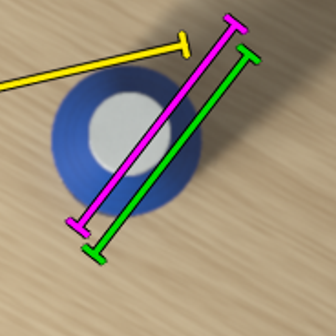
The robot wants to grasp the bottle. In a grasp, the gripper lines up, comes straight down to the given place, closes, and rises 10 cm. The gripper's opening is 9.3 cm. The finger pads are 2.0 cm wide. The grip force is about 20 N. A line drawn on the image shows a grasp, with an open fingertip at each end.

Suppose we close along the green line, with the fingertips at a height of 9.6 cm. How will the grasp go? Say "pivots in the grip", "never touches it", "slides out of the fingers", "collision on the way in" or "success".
slides out of the fingers
